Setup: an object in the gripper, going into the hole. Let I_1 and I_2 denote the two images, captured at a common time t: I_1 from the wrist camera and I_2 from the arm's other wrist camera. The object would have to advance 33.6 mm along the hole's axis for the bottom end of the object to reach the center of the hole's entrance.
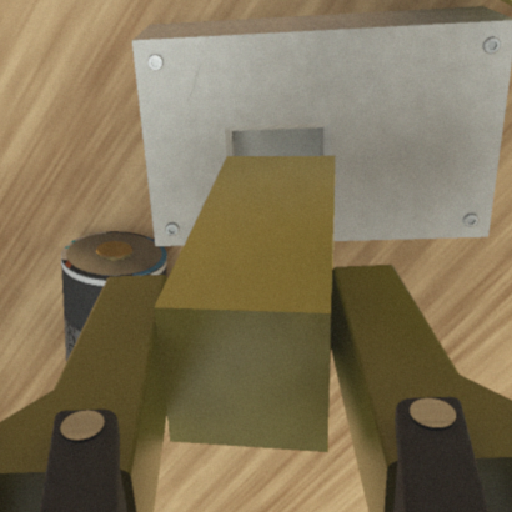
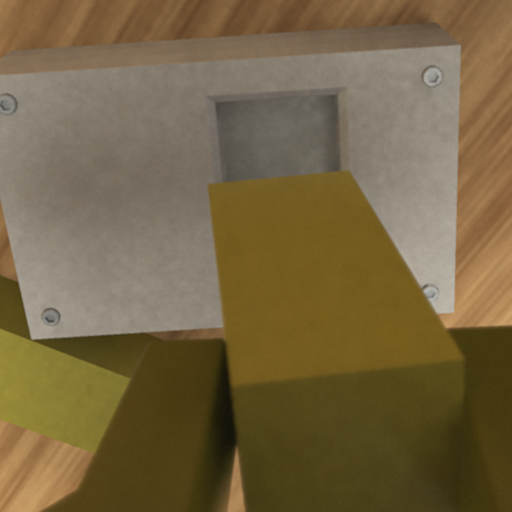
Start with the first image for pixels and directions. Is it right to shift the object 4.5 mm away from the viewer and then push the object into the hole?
Not yet. Swing the object's back end 6° to the right, pivoting on its leading end. Then make that move, and push it straight in.
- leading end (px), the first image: [281, 206]
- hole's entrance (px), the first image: [278, 174]
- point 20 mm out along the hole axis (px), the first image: [280, 202]
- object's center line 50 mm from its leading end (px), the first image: [256, 325]
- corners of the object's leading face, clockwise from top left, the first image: [226, 156], [335, 155], [333, 254], [232, 252]
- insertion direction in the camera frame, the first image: [0.06, -0.46, 0.89]
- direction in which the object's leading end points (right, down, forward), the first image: [0.16, -0.46, 0.88]
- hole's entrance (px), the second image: [280, 160]
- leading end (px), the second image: [283, 243]
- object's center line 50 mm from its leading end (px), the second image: [330, 394]
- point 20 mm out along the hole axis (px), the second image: [281, 192]
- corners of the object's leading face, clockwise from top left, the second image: [207, 183], [349, 170], [353, 298], [221, 312]
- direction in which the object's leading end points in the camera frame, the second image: [-0.13, -0.45, 0.89]
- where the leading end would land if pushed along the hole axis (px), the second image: [281, 182]
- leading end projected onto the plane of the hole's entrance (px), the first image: [278, 158]

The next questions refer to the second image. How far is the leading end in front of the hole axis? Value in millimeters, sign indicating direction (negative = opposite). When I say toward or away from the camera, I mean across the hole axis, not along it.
-4.5

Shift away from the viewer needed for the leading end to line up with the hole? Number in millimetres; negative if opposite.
-4.5
